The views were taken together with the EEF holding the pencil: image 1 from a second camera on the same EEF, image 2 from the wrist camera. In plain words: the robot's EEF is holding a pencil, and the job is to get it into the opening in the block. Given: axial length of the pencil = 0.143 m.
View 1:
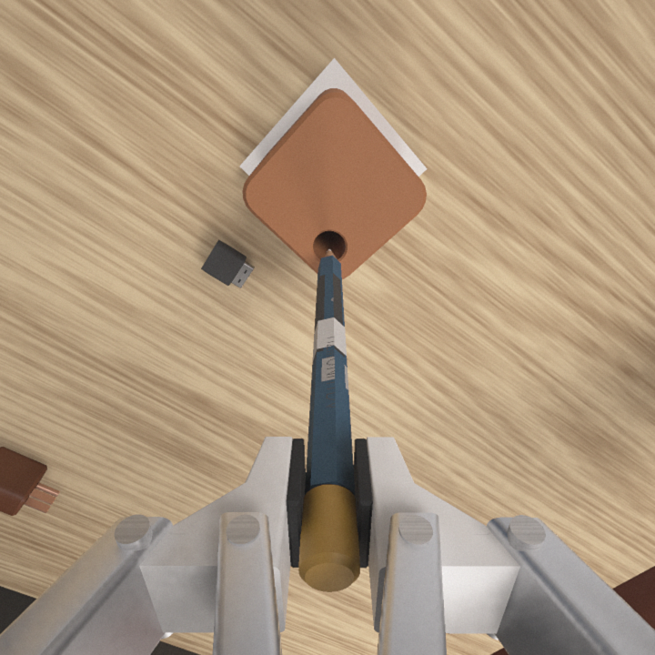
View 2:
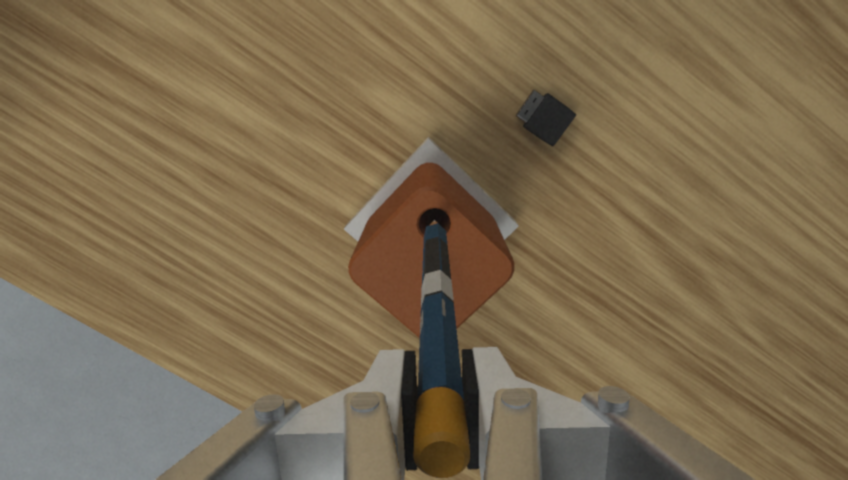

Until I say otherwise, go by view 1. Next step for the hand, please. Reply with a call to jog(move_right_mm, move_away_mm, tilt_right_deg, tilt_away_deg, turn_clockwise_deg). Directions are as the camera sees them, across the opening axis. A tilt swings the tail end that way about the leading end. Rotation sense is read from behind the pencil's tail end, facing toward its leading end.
jog(-0.1, -1.2, 0, 0, 0)
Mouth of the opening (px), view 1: [329, 247]
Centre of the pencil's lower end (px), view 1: [329, 250]
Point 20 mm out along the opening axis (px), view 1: [329, 264]
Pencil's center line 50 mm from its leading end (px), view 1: [329, 301]
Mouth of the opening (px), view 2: [434, 224]
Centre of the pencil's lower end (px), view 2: [434, 221]
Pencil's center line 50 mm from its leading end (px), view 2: [435, 261]
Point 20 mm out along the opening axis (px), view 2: [435, 238]
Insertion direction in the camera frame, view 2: [0.01, -0.31, 0.95]
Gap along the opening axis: 0.1 mm
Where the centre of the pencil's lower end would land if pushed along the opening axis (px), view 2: [434, 221]
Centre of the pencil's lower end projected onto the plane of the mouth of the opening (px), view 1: [329, 249]
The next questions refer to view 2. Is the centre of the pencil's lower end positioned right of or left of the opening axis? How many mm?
Left, 0.1 mm
